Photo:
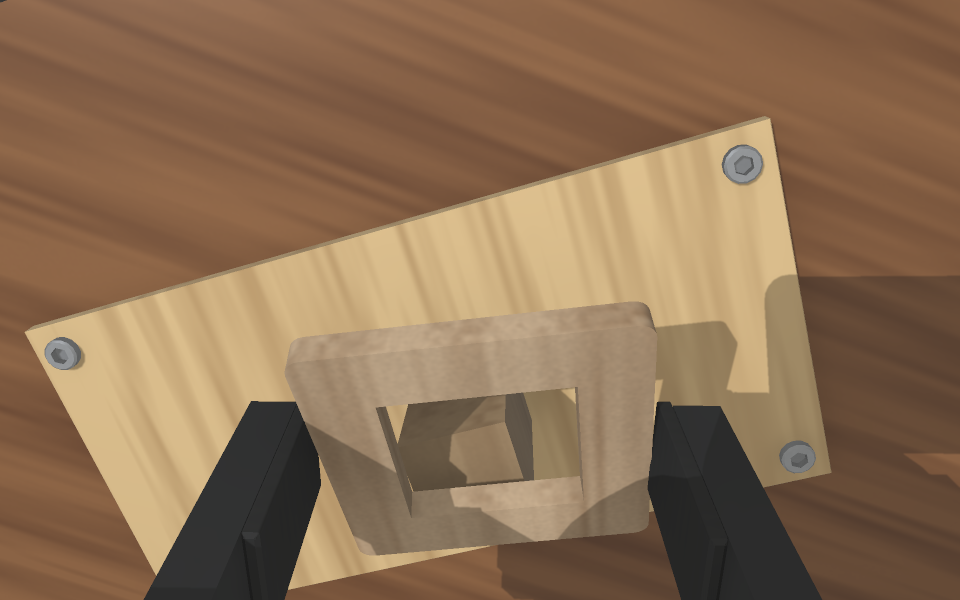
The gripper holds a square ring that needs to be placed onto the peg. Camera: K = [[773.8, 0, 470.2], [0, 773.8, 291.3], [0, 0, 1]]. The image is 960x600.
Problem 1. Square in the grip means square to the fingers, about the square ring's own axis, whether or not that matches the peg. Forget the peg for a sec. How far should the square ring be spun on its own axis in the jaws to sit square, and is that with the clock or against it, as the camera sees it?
7 degrees with the clock
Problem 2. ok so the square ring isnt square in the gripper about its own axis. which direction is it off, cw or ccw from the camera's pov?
ccw
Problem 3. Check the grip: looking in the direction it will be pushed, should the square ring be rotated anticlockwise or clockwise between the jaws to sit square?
It should be rotated clockwise between the jaws.
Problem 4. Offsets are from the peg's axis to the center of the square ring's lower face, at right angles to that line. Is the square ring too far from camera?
No
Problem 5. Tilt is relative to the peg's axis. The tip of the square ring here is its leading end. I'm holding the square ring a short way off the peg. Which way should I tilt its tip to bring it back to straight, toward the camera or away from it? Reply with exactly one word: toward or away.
away
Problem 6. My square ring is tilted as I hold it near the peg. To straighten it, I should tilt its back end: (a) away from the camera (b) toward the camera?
b
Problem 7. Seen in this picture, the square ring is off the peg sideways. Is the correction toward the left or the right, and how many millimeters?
Toward the left, 2 mm
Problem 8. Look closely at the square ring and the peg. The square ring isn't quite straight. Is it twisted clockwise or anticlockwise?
clockwise
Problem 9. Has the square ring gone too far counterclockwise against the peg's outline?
No
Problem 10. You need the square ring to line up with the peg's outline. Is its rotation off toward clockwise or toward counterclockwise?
It's off toward clockwise.
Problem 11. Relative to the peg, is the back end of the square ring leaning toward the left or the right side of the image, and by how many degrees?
Toward the right side, 6 degrees
